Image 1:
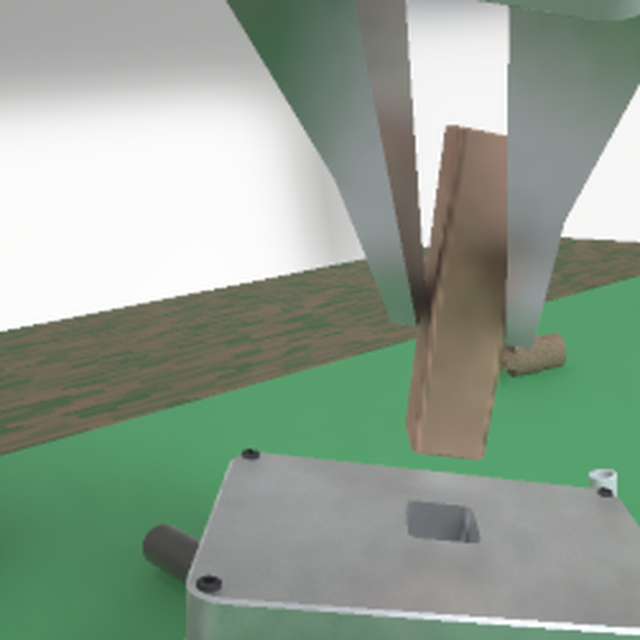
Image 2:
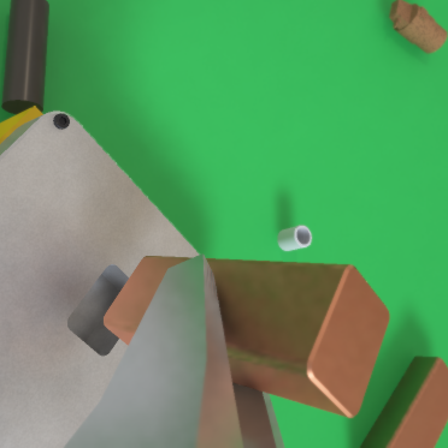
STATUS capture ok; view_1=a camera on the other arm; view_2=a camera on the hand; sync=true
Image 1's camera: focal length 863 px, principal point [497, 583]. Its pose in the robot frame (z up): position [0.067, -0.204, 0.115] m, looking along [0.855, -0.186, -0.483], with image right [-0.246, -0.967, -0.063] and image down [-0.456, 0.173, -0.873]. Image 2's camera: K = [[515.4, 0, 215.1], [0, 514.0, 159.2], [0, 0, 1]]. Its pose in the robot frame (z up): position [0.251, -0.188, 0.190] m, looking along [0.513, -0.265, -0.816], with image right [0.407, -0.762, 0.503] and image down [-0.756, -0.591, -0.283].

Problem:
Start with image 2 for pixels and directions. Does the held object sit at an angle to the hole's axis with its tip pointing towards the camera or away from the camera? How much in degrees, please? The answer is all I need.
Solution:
Towards, 1°
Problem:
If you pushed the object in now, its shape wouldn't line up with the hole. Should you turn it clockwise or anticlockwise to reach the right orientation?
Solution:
Turn it clockwise.
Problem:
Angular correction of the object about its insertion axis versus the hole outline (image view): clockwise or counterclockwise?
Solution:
clockwise
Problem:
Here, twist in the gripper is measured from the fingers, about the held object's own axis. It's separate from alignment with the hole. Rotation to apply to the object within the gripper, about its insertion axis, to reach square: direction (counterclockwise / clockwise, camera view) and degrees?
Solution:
clockwise, 18°
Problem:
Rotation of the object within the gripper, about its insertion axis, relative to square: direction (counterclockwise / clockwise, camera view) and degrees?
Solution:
counterclockwise, 18°
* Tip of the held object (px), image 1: [443, 441]
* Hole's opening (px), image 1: [442, 521]
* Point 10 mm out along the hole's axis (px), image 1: [446, 488]
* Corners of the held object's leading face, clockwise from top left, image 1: [406, 423], [469, 431], [482, 460], [413, 452]
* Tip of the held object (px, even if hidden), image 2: [143, 304]
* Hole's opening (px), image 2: [108, 309]
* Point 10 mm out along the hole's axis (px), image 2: [123, 312]
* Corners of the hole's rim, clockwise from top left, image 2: [111, 260], [147, 296], [105, 359], [63, 324]
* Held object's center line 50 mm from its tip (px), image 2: [261, 323]
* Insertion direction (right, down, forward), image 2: [-0.65, 0.12, 0.75]
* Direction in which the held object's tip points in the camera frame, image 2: [-0.66, 0.11, 0.74]
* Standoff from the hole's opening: 22.4 mm
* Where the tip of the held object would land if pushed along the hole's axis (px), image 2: [108, 298]
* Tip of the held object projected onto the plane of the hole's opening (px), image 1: [432, 516]
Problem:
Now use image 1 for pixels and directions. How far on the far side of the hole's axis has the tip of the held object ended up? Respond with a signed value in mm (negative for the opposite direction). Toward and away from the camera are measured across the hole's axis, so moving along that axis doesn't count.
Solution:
+2.3
